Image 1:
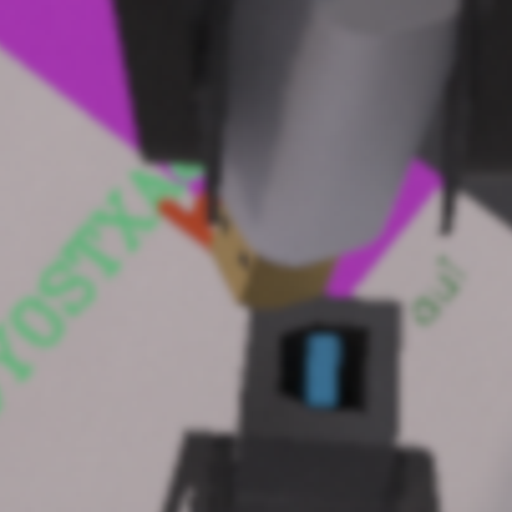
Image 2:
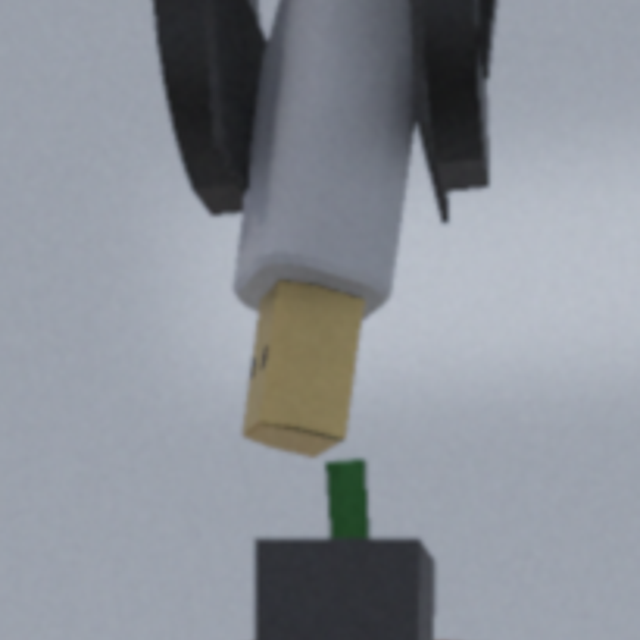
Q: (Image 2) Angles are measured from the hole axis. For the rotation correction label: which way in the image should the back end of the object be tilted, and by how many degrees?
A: Left, 7°
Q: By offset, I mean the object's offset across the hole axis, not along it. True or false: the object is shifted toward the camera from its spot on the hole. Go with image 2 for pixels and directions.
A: False
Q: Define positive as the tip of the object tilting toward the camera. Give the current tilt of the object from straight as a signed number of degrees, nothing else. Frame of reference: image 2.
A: 3
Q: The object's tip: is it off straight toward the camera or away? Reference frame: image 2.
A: Toward, by 3°.
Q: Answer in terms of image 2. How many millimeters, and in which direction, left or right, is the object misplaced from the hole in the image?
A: 5 mm, left
